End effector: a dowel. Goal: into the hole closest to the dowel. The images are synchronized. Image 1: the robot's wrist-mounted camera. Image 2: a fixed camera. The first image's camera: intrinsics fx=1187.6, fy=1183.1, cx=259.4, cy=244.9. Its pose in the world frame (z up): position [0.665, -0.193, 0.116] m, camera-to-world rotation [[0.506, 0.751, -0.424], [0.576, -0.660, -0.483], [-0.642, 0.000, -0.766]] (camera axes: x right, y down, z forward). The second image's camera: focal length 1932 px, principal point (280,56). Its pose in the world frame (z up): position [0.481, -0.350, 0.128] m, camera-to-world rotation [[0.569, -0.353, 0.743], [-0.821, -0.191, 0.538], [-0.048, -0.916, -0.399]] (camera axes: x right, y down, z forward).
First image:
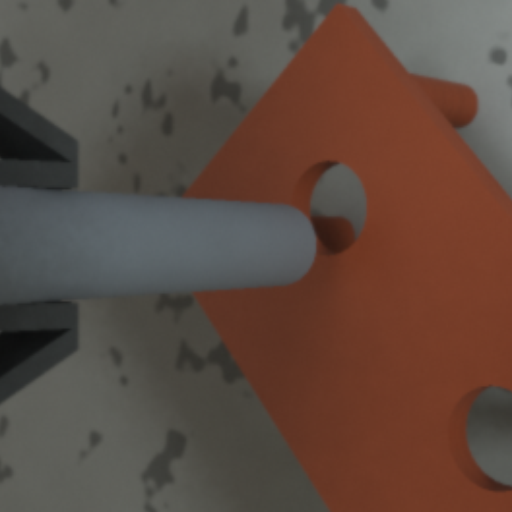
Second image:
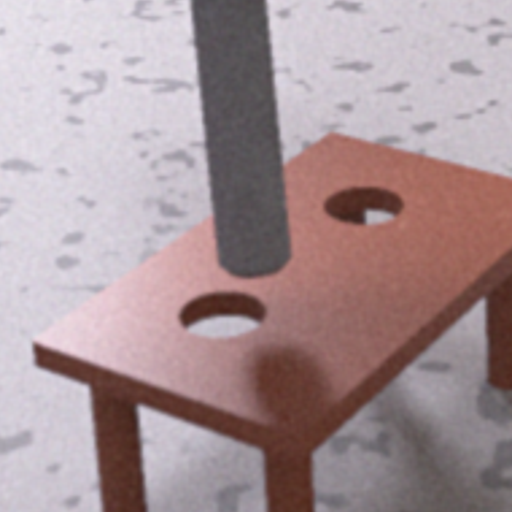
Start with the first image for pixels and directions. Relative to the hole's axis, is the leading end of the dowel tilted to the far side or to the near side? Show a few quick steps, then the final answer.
Leading end at (284,244)
30 mm back along its center line: (94,245)
If it were straight, that would be at (32,244)
The difference has a component of 55.4 px to the near side
At about 9.01 px/mm, that's 55.4 / 9.01 = 6.1 mm
Its rear end leans asin(6.1 / 30) = 12° that way, so its leading end points to the far side
Answer: far side
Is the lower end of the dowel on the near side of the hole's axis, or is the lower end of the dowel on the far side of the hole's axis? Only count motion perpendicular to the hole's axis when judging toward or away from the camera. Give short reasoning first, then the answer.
The first image: leading end at (284,244), hole at (327,208)
The second image: leading end at (256,269), hole at (222,313)
Let g be the gap along the axis, d the offset away from the first image's camera, and s the offset downward in the first image
s ≈ 3.6 mm
In the first image it looks 3.9 mm out along the axis: 0.6 g + 0.8 d - 0.02 s = 3.9
In the second image it looks 4.2 mm out along the axis: 0.86 g - 0.51 d + 0.08 s = 4.2
Solving: g = 5.2 mm, d = 1.1 mm
Answer: far side
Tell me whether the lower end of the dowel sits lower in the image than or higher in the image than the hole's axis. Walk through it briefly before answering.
Leading end at (284,244), hole at (327,208)
Gap along the axis ≈ 5.2 mm
Pushed straight in, it lands at (317,244)
Its miss has a component of 37.0 px toward the bottom of the picture
Scale that way ≈ 10.27 px/mm
Offset = 37.0 / 10.27 = 3.6 mm
Answer: lower
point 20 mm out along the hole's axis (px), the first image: (184,202)
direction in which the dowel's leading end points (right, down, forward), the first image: [0.47, 0.00, 0.88]
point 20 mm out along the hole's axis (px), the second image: (210,139)
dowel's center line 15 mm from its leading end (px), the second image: (241,127)
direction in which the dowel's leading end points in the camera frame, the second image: [0.10, 0.97, 0.21]
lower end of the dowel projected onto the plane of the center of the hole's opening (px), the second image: (258,313)
